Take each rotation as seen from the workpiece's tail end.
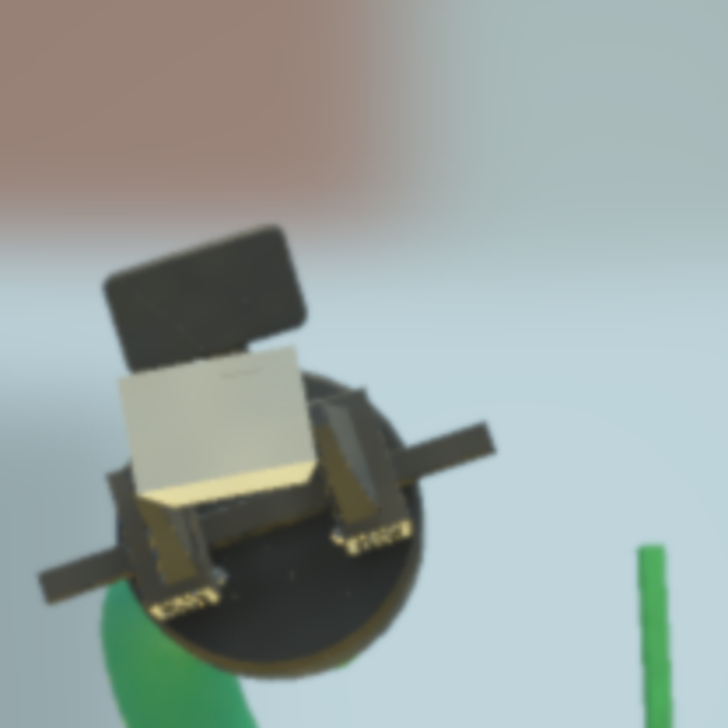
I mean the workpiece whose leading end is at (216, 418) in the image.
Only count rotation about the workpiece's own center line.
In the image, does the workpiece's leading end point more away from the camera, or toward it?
toward
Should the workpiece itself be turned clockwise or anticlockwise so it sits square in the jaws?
clockwise
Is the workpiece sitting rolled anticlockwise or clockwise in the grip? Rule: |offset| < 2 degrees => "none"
anticlockwise
